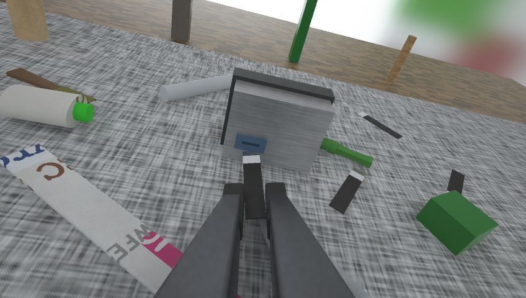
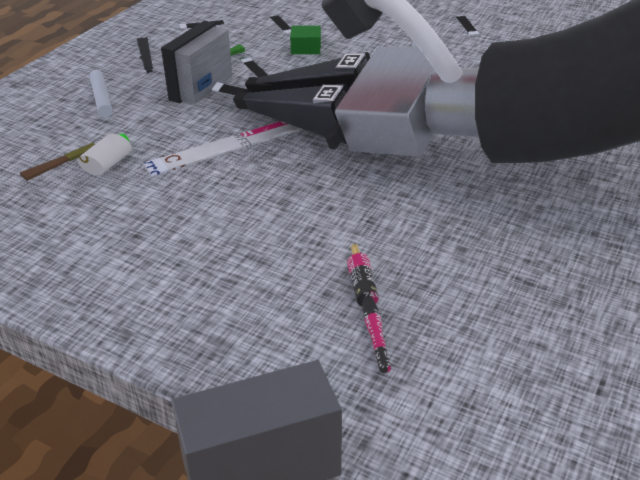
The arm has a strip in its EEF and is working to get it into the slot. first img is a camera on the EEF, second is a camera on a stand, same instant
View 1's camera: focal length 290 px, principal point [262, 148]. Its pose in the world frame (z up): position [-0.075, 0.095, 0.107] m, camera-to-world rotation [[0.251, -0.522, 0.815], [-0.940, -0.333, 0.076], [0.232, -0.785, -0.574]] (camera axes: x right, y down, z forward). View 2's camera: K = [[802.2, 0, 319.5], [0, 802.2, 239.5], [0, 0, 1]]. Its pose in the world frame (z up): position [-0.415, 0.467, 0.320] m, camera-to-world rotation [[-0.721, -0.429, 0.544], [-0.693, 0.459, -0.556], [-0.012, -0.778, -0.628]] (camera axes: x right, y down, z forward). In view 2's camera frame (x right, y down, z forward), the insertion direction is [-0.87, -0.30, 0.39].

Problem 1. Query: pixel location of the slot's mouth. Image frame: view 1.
[250, 144]
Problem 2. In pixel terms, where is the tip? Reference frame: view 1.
[250, 151]
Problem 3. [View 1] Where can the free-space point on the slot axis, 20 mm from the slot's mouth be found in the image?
[248, 167]
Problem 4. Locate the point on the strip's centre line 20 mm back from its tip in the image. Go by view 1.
[252, 176]
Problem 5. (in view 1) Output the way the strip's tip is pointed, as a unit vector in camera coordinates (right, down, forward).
[-0.08, -0.61, 0.79]
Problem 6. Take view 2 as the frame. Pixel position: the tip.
[210, 85]
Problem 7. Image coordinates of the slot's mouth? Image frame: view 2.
[205, 82]
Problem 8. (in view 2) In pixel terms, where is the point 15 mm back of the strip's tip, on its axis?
[226, 88]
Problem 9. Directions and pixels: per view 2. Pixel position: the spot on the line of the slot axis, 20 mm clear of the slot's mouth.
[226, 88]
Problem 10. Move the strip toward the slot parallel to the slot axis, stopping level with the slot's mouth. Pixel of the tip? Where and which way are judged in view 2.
[206, 84]
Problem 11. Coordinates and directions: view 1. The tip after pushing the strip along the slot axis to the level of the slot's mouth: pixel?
[251, 147]
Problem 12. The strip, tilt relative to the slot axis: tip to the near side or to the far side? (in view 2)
near side
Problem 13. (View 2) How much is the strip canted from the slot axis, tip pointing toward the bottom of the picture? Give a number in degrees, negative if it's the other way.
3
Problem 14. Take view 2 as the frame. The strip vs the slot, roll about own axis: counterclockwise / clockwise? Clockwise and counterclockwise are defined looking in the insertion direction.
counterclockwise
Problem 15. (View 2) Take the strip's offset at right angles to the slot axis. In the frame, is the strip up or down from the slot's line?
It's down from the line in the frame.
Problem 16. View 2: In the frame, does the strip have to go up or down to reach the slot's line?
It has to go up in the frame.
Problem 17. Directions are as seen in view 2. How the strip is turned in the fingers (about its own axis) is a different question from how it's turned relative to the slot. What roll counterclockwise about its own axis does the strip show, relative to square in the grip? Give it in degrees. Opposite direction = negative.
0
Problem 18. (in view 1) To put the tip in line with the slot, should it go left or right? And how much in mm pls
0 mm
